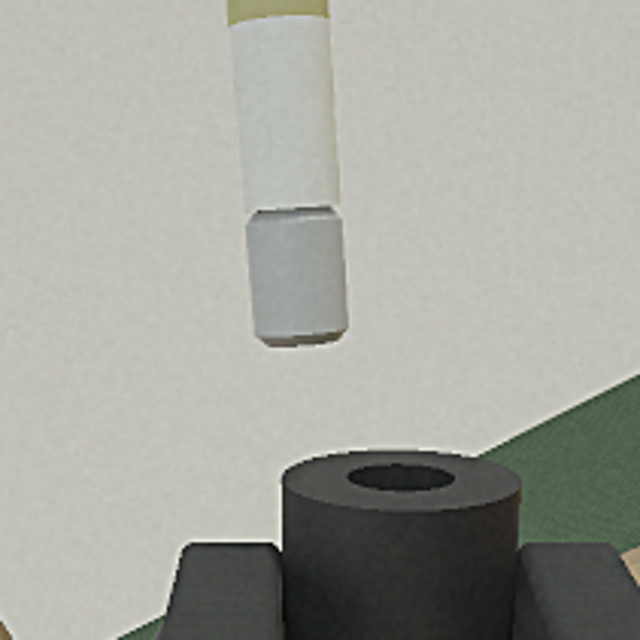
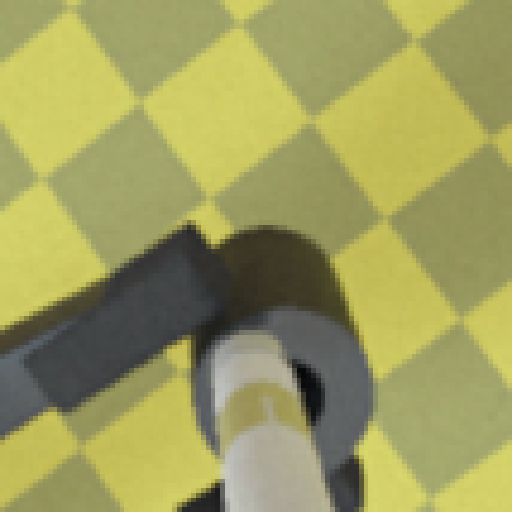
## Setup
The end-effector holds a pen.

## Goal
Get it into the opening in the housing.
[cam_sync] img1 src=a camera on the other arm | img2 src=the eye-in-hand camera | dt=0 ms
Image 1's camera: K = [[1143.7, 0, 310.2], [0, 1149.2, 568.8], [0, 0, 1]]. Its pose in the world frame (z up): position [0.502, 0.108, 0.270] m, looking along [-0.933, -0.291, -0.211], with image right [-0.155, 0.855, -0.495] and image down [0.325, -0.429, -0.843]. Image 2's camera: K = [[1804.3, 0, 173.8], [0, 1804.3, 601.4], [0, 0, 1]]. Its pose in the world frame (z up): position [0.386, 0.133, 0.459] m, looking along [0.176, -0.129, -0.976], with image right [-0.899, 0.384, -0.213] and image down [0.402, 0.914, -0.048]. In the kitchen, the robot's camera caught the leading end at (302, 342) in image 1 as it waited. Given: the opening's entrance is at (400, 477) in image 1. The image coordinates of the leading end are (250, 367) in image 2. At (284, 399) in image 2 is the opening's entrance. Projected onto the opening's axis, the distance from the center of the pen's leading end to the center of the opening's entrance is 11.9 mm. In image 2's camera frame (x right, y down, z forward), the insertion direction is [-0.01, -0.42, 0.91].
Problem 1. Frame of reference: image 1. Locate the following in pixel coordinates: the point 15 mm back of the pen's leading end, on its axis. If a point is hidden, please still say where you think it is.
(288, 160)
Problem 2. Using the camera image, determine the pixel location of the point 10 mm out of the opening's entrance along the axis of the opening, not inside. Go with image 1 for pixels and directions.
(403, 365)
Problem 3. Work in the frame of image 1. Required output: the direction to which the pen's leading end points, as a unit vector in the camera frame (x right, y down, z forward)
[0.07, 0.96, 0.29]
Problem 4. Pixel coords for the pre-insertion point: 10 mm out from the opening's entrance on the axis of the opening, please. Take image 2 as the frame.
(290, 426)
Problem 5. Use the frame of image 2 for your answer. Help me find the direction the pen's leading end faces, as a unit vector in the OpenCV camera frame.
[0.00, -0.34, 0.94]
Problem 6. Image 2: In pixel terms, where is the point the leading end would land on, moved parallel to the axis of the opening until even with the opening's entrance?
(245, 336)
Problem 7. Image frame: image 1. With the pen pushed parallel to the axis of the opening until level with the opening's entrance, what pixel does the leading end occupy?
(302, 475)
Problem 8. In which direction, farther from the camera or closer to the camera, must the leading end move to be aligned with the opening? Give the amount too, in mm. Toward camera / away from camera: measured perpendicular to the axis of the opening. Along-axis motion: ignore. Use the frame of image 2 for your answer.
8.3 mm farther
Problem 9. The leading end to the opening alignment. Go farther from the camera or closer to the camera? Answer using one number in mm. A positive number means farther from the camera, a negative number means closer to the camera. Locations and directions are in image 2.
+8.3
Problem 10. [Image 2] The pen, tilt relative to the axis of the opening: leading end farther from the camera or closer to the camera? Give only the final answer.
Farther
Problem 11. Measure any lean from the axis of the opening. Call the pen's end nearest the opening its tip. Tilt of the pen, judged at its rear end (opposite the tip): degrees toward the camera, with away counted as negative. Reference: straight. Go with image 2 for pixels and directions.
5°
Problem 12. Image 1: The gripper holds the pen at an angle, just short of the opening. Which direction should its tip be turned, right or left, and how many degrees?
Left, 4 degrees
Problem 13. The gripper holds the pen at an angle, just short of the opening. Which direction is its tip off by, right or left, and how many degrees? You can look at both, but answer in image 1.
Right, 4 degrees
